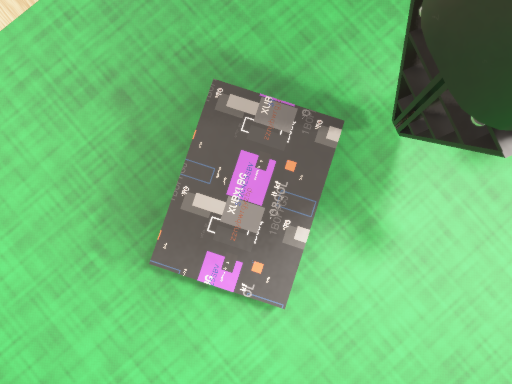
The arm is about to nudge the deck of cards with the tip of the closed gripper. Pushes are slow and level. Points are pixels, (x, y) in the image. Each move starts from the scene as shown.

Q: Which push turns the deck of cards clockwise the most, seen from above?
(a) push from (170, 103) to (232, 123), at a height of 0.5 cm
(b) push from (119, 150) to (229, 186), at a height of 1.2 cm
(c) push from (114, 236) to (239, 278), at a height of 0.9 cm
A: (a)

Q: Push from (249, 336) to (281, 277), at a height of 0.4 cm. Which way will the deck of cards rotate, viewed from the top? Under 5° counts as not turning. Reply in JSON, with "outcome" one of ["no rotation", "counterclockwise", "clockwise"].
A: {"outcome": "counterclockwise"}

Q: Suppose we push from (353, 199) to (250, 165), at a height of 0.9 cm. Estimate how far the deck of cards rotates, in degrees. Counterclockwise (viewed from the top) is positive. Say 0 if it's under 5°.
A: 31

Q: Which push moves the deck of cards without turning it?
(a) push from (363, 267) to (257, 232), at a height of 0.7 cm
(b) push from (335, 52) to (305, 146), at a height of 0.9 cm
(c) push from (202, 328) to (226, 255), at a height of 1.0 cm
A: (c)

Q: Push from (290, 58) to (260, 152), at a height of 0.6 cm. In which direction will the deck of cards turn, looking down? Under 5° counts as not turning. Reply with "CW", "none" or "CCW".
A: none

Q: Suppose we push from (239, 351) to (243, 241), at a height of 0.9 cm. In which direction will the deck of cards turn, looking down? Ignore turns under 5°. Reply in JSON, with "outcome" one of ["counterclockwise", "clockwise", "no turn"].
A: {"outcome": "no turn"}

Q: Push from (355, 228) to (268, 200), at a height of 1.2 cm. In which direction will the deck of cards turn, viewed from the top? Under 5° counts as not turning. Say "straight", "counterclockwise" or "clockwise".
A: straight

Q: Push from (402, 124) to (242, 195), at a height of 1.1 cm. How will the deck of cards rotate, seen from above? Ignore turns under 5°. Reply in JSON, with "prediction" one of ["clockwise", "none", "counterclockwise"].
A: {"prediction": "counterclockwise"}

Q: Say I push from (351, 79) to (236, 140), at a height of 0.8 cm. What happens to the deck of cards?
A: It slides, and turns counterclockwise by about 20° (seen from above).

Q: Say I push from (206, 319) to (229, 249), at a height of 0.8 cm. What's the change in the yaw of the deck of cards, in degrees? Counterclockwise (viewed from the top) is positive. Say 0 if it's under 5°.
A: 0

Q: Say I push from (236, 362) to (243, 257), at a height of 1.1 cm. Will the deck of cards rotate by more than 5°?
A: No.
